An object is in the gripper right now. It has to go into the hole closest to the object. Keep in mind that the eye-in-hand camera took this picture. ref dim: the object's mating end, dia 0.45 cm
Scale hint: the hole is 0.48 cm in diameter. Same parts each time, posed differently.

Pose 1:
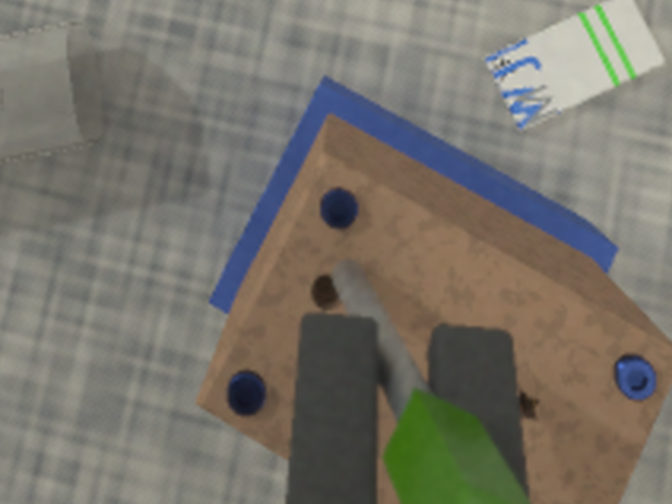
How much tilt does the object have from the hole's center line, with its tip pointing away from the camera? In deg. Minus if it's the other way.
-5

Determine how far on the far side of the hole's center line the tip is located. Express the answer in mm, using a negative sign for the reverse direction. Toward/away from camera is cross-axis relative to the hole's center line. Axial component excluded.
-2.8

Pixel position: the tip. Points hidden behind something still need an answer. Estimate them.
(347, 275)

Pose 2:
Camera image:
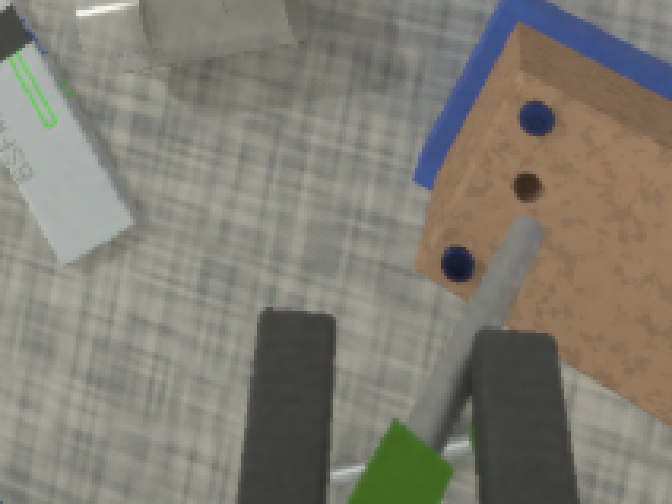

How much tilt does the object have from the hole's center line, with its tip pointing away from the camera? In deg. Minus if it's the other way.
-15

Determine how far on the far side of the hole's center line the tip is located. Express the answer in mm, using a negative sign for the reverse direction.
-2.5

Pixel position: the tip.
(528, 230)

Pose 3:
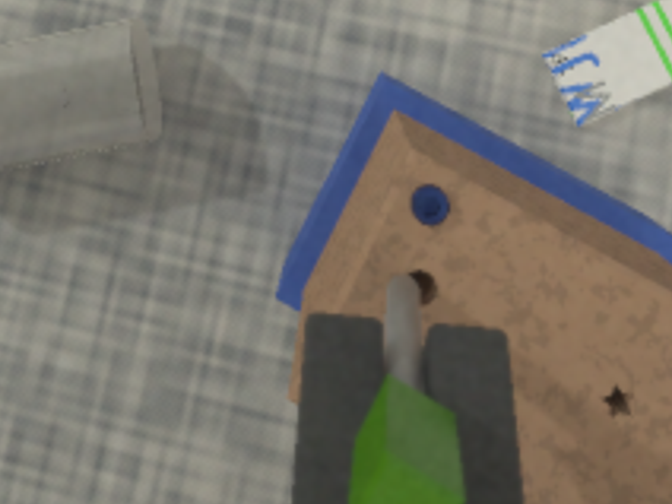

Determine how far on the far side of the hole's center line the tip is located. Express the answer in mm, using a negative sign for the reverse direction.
-0.7

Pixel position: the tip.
(403, 291)

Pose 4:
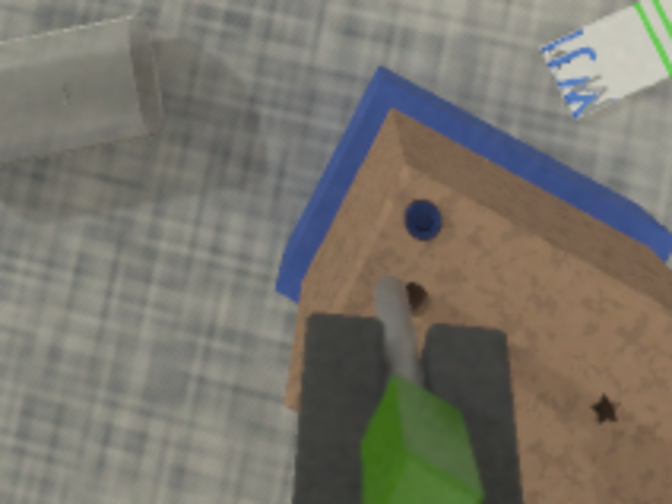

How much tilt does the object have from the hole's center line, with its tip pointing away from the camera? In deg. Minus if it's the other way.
4

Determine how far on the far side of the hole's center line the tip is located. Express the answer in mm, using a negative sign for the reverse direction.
-3.2

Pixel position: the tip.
(390, 293)

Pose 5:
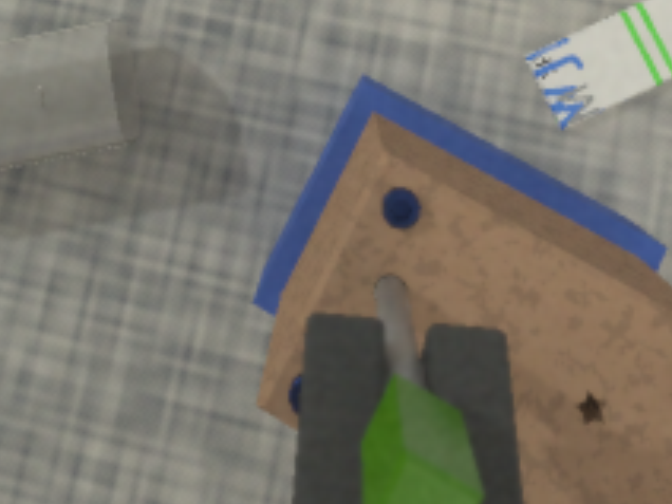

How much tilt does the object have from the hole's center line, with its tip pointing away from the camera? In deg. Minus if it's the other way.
0

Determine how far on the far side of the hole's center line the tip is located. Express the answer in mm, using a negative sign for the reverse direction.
0.0

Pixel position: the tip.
(390, 293)

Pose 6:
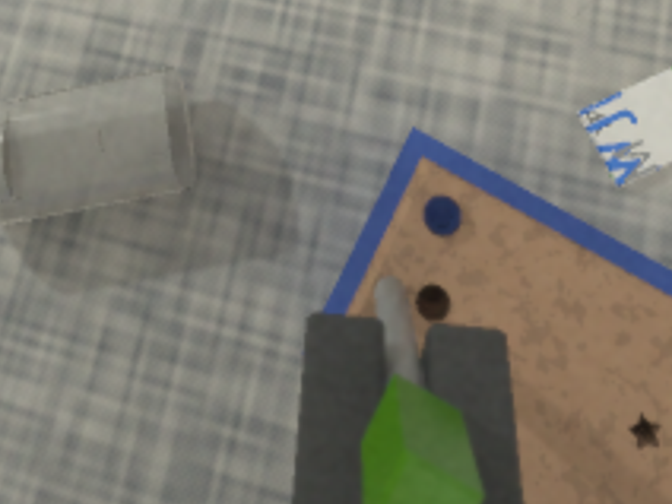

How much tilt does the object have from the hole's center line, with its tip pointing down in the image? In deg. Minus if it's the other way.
-9

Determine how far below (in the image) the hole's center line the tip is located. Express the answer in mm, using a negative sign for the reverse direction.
-1.4

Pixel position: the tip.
(390, 293)

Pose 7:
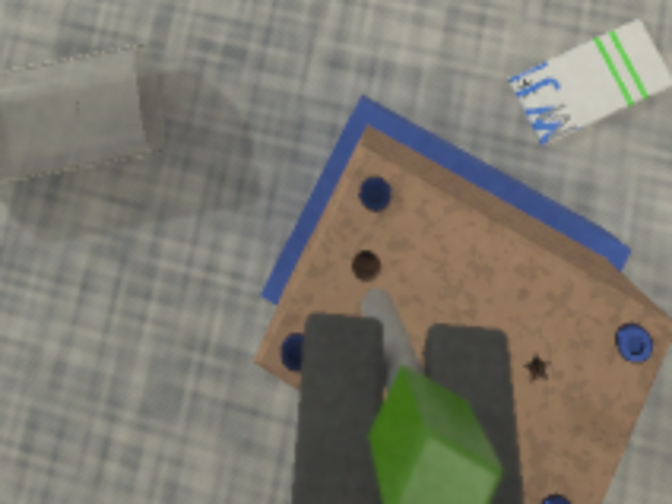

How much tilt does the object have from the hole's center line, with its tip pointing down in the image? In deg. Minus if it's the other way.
0

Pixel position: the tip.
(377, 305)

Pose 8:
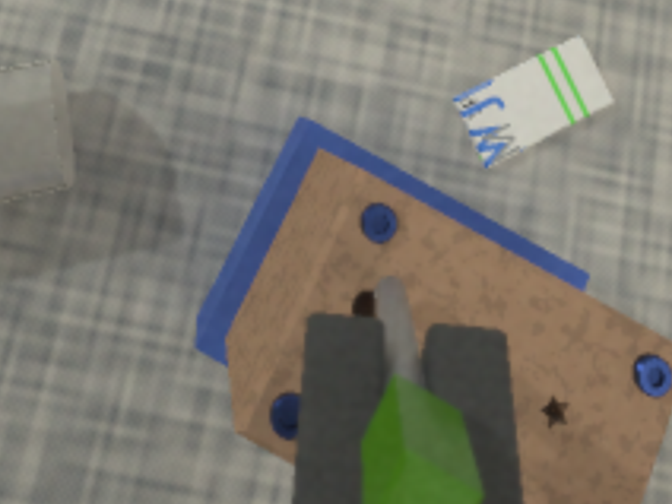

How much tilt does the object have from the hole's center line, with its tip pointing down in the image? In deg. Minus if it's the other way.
-6

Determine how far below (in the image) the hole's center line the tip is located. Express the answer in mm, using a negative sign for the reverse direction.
-2.9

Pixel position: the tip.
(390, 293)
